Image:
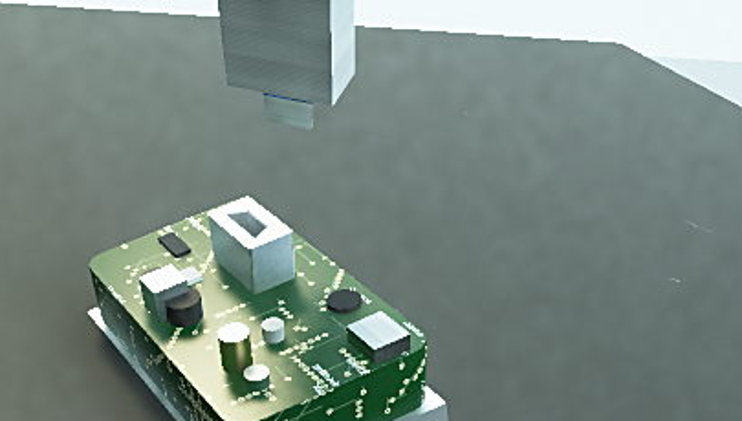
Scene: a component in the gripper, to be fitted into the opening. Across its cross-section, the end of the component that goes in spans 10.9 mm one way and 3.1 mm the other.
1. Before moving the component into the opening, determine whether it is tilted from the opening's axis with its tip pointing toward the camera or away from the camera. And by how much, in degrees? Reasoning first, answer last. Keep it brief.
If it were straight, the component would be seen about 64° from end-on
It's seen about 51° from end-on
Its tail end leans 64 - 51 = 13° toward the camera, so its tip points away from the camera
So: away, 13°
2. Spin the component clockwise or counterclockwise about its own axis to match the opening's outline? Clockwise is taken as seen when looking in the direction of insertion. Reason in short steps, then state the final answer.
Across its tip, its midline runs from [272, 116] to [312, 125]
Matched to the opening, that would run from [280, 110] to [304, 132]
So it's rolled about 33° counterclockwise
So: clockwise
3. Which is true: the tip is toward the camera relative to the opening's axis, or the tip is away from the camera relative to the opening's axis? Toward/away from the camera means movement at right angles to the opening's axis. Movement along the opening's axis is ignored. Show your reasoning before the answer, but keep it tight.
Tip at [292, 121], opening at [248, 221]
Gap along the axis ≈ 14.7 mm
Pushed straight in, it lands at [297, 183]
Its miss has a component of 31.8 px away from the camera
Scale that way ≈ 2.33 px/mm
Offset = 31.8 / 2.33 = 13.6 mm
So: away
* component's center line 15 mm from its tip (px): [288, 60]
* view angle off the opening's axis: 59°
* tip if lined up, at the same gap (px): [241, 159]
